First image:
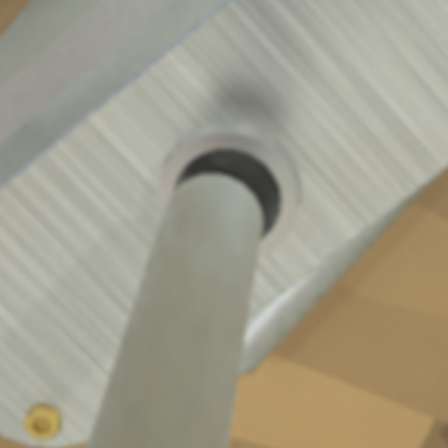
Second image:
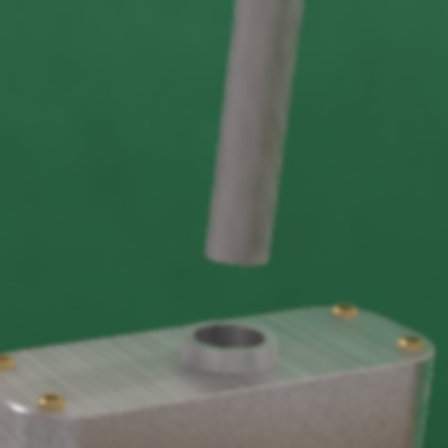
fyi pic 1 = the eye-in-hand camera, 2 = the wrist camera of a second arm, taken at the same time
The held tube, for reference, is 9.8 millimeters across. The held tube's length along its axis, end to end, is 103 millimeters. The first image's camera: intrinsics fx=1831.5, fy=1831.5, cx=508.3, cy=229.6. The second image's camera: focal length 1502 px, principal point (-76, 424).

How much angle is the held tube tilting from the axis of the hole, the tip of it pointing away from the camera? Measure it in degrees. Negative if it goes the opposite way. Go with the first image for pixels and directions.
+4
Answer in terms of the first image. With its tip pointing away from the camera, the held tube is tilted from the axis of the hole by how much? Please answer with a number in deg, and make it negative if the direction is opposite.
+4
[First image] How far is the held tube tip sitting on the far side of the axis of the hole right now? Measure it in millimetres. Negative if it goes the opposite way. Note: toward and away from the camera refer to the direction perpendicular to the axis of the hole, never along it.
-2.2
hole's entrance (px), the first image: (227, 199)
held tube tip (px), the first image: (212, 221)
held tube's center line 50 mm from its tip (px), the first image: (162, 432)
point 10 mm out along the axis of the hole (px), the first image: (217, 234)
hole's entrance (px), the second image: (229, 336)
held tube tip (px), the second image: (236, 257)
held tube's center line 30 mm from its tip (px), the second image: (261, 61)
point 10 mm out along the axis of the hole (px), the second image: (233, 276)
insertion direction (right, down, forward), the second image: [0.01, 0.92, 0.39]
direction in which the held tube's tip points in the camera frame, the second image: [-0.05, 0.93, 0.35]
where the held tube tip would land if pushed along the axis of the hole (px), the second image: (230, 331)
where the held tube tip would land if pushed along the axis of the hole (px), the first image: (226, 178)
